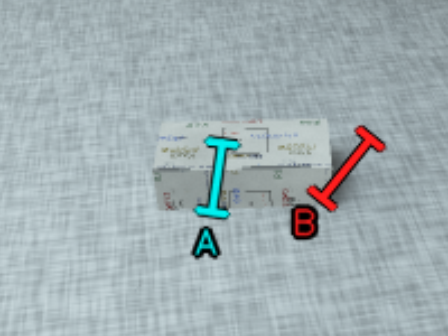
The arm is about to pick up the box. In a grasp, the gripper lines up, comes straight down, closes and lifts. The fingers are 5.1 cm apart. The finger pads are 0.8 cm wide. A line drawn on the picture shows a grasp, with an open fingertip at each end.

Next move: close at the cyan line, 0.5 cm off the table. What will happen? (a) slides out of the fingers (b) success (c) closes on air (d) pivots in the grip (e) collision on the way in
b
